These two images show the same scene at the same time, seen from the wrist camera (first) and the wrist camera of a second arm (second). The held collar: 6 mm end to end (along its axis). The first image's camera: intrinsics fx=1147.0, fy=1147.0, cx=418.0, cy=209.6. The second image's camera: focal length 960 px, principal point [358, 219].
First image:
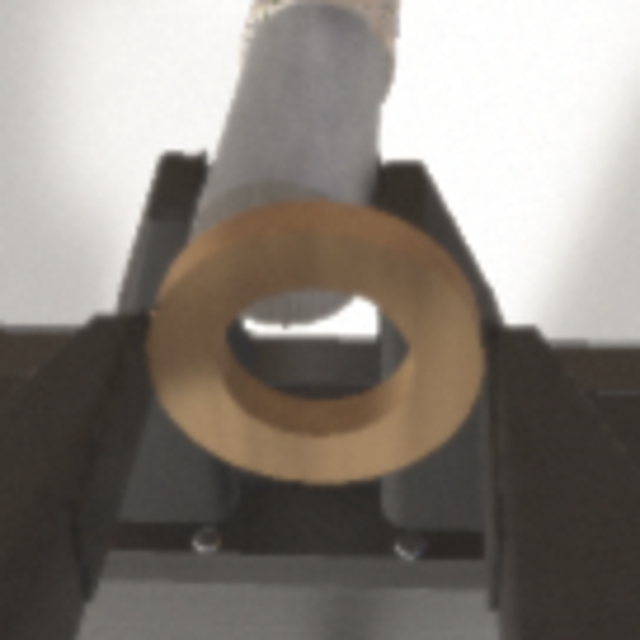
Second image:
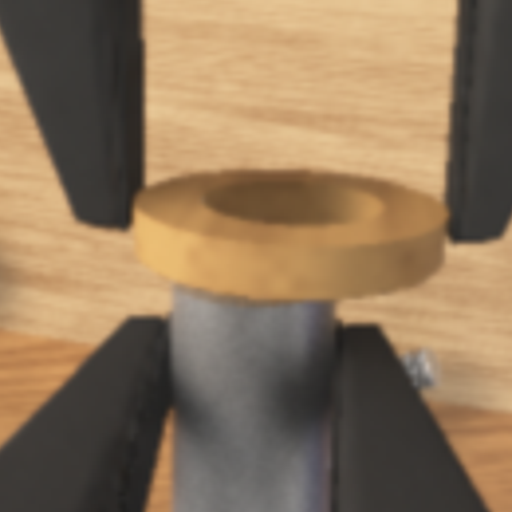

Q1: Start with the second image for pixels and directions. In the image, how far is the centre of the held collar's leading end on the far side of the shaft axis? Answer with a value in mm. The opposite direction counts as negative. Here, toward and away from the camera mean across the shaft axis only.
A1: -6.6
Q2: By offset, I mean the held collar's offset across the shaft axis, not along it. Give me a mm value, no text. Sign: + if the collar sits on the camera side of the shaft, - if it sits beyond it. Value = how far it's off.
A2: 6.6
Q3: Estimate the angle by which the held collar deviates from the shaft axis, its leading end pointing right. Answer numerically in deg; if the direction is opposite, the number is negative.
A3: -1
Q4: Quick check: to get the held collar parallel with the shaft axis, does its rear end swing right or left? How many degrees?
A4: 1 degree left
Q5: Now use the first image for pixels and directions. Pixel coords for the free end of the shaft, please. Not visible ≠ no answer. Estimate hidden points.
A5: [280, 257]
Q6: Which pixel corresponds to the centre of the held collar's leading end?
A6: [318, 331]
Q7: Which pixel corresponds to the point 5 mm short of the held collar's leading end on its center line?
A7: [315, 360]
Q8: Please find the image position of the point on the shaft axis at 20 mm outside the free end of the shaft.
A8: [258, 370]
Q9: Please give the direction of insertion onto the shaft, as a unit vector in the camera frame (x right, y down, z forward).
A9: [0.01, -0.56, 0.83]
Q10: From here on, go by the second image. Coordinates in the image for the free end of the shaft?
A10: [254, 278]
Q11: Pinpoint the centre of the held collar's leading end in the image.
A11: [291, 249]
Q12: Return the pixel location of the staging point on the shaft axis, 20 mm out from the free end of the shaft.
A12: [257, 129]
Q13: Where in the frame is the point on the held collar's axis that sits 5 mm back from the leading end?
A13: [292, 211]
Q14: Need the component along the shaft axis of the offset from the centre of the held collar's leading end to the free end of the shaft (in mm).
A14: 6.0
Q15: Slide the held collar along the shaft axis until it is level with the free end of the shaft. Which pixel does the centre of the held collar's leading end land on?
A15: [290, 295]
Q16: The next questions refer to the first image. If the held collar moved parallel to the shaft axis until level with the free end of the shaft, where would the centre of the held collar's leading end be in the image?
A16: [323, 299]
